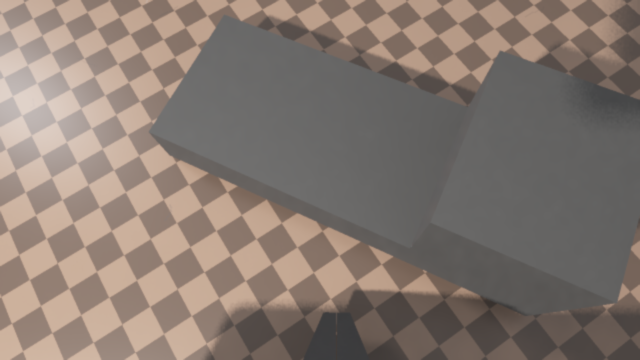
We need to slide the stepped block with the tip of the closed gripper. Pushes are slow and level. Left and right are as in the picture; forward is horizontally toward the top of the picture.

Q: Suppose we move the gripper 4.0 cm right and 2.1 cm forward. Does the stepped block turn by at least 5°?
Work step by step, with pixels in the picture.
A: The push goes from (336, 318) to (480, 239).
In the picture, it goes mostly right.
The center of mass is at (411, 164). Projected to the push's height, it's at (407, 172).
The push's line passes below the center of mass.
Pushing right, below the center of mass, turns it counterclockwise.
Answer: Yes

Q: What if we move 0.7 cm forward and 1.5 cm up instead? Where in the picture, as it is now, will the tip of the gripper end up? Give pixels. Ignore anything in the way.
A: (336, 287)

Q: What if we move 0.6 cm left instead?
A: (312, 318)

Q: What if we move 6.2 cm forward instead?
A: (334, 112)

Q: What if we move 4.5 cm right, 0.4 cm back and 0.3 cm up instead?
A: (512, 333)

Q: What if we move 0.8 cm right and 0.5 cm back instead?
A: (368, 338)

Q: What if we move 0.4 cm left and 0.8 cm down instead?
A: (323, 320)
